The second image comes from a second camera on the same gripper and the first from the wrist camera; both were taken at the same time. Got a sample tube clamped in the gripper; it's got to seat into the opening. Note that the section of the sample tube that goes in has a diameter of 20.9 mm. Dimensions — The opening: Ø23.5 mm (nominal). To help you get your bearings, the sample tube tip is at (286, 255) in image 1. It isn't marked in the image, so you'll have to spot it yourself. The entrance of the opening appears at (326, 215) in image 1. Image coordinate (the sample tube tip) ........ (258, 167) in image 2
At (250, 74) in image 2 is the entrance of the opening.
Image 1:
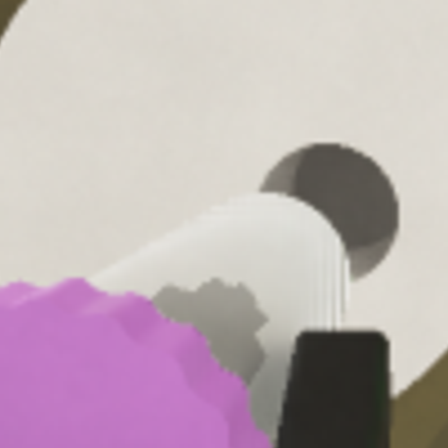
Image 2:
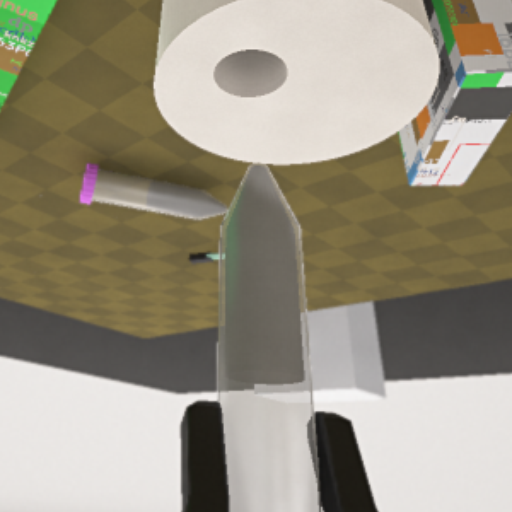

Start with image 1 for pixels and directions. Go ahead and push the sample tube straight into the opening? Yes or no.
No. Move the sample tube 0.001 m to the right and 0.001 m toward the top of the picture. Then push it straight in.
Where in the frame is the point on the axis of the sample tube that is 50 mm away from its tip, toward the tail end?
(209, 336)
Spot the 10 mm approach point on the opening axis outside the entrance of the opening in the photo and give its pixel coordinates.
(318, 223)
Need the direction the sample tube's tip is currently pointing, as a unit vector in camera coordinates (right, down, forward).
[0.00, -0.26, 0.97]
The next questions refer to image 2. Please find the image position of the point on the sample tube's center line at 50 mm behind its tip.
(263, 355)
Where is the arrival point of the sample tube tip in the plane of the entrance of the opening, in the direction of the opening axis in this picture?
(255, 73)
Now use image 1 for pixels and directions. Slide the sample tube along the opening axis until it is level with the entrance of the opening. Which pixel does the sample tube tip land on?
(318, 223)
